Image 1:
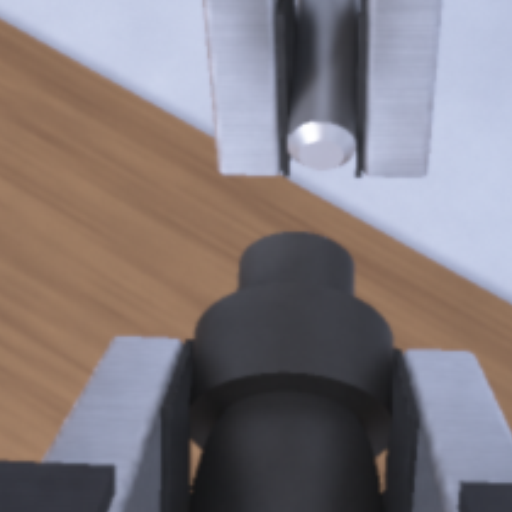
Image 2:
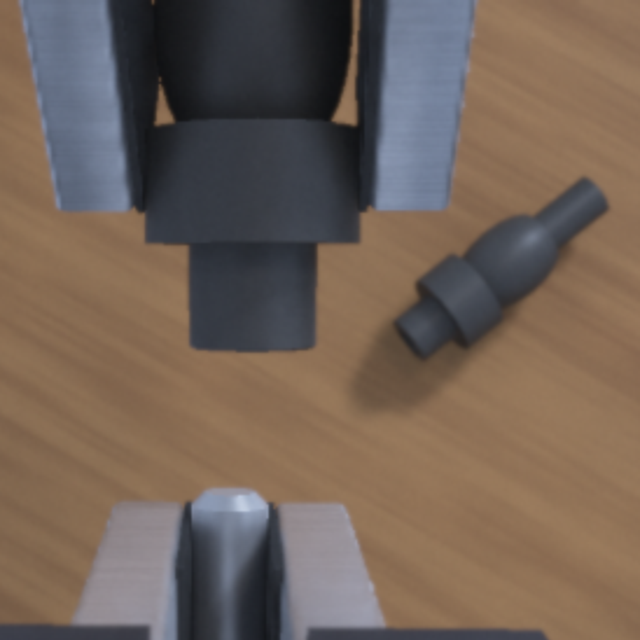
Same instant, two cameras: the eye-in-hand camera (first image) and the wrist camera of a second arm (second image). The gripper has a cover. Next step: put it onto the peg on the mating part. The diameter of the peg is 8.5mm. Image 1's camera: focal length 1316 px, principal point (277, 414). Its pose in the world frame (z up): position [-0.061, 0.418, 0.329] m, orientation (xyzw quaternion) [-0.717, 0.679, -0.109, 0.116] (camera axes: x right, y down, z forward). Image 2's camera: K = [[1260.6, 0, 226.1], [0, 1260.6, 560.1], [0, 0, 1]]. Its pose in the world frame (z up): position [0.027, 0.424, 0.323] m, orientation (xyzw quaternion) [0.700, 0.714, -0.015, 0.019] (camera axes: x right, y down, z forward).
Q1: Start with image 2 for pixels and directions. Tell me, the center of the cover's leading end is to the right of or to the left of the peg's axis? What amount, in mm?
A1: Right, 2 mm
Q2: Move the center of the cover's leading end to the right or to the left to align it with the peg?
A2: Left
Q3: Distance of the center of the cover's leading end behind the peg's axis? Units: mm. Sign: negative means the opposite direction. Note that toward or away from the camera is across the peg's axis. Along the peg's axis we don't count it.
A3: 2
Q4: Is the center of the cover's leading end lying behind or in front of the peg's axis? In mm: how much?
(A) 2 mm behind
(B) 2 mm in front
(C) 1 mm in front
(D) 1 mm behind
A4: A
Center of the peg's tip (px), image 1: (321, 155)
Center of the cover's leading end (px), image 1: (297, 266)
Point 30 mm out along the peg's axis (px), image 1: (311, 359)
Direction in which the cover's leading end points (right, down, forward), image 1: [0.04, -0.85, 0.52]
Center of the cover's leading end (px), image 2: (252, 348)
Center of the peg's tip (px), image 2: (229, 491)
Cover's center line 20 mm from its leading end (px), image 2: (253, 155)
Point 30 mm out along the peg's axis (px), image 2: (232, 208)
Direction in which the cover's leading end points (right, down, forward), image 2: [0.00, 0.97, 0.23]
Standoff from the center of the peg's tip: 15 mm
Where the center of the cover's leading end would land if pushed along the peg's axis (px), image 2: (250, 488)
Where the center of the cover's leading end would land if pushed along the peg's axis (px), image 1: (302, 167)
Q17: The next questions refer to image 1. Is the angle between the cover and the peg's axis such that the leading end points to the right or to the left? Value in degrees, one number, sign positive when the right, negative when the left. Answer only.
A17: -1
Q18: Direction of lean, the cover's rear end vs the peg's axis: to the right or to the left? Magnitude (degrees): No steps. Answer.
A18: Right, 1 degree
